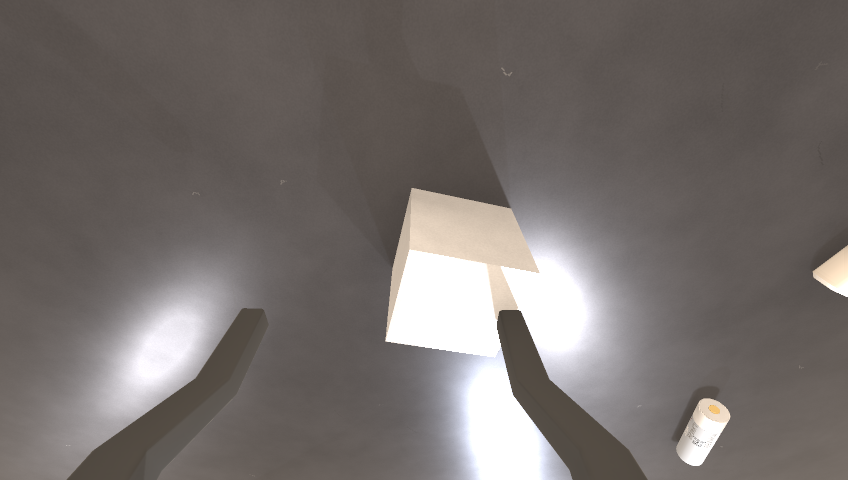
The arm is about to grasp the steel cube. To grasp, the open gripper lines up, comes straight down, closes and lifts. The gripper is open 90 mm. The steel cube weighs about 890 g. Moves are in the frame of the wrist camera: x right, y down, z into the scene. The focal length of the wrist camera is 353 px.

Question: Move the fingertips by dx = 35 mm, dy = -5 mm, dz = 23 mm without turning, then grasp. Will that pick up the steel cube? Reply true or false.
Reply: true

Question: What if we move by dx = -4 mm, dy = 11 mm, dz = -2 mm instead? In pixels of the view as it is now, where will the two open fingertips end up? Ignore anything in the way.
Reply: [254, 347] and [488, 348]

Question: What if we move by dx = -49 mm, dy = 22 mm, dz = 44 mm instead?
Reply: [208, 341] and [384, 342]

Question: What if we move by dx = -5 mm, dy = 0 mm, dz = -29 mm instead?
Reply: [207, 339] and [501, 340]

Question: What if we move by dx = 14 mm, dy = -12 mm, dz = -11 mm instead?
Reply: [291, 289] and [541, 291]
